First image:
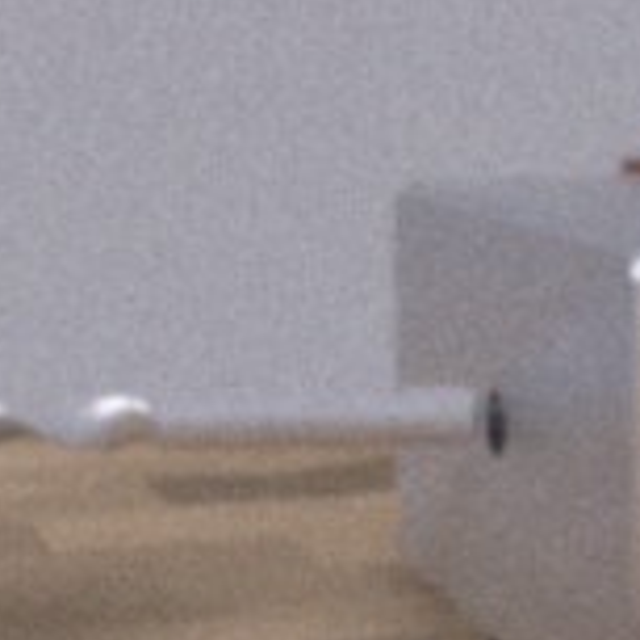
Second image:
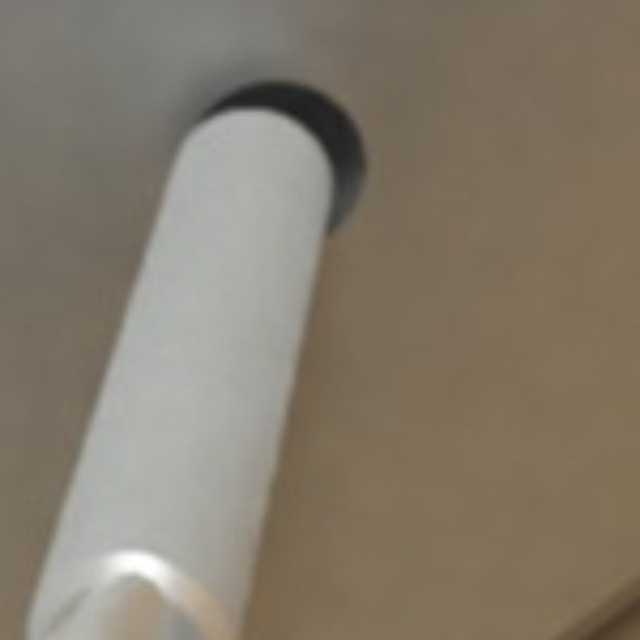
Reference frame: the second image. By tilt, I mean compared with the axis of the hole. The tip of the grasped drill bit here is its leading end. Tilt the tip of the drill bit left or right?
Left

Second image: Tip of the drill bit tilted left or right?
Right

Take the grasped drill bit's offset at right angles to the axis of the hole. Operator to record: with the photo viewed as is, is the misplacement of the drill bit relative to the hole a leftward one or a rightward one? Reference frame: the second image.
Leftward

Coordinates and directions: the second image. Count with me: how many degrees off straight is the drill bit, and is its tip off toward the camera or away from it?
5.1 degrees, toward the camera.
